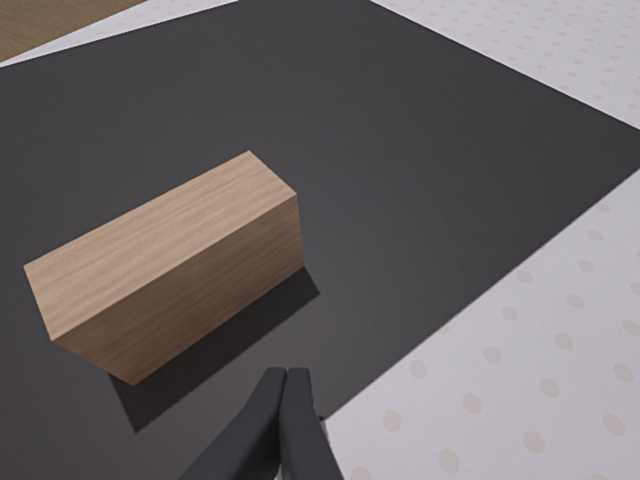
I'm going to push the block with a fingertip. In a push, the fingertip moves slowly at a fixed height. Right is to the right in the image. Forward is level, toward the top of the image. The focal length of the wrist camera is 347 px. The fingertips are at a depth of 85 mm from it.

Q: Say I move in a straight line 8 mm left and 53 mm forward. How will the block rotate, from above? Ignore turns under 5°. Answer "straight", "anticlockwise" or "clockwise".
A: anticlockwise
